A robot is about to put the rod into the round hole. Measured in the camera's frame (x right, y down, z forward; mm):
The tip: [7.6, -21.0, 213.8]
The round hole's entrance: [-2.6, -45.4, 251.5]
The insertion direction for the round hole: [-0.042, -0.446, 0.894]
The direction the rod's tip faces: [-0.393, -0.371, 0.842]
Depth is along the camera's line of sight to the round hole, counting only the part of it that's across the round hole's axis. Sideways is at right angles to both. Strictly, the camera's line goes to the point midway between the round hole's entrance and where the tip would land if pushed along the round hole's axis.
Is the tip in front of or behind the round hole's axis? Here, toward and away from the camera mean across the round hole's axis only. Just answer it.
behind

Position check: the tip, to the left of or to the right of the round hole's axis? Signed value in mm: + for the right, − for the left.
7.5

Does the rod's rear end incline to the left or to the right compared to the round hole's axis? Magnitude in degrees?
21 deg right
